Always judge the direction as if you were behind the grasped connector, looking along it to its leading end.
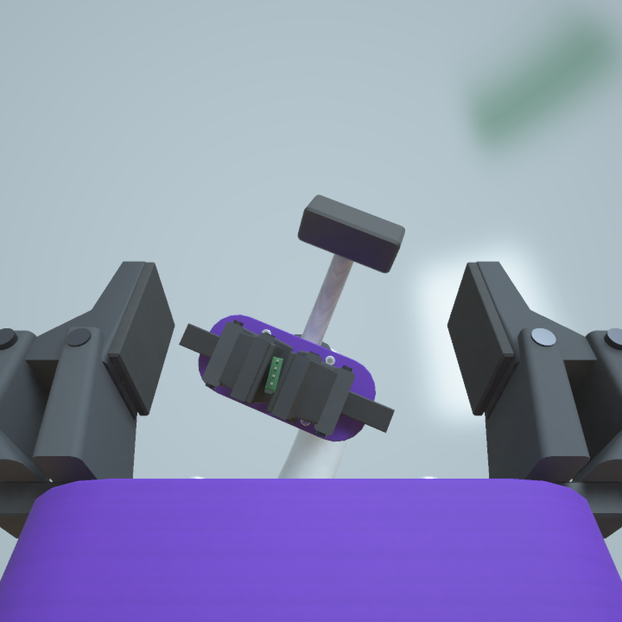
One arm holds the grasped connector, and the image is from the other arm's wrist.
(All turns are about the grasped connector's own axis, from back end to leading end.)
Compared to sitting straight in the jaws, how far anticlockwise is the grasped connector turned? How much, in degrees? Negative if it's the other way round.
-9
